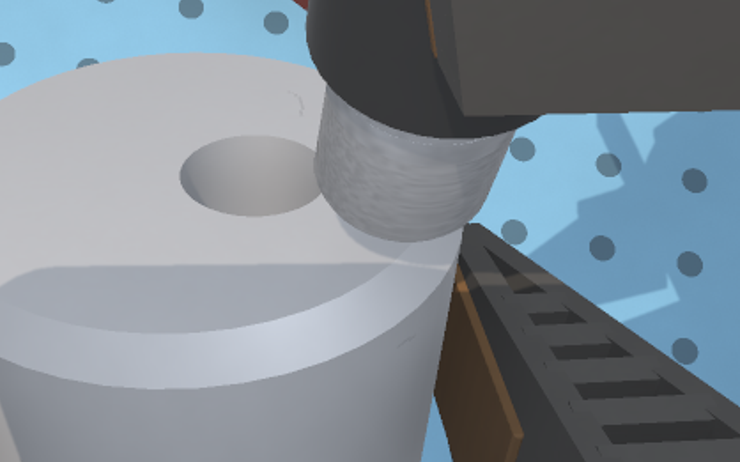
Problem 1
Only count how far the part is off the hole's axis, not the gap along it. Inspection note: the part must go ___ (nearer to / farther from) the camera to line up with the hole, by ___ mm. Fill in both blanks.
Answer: Farther from, 9.2 mm
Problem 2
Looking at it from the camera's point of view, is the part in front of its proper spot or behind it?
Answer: front
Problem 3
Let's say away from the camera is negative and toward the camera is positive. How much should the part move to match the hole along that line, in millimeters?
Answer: -9.2 mm
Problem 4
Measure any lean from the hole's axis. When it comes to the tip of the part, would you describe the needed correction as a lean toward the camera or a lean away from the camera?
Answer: Toward
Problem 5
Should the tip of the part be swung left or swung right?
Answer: It should be swung right.
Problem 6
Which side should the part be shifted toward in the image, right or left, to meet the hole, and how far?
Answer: Left, 10.2 mm
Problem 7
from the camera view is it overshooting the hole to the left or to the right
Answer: to the right
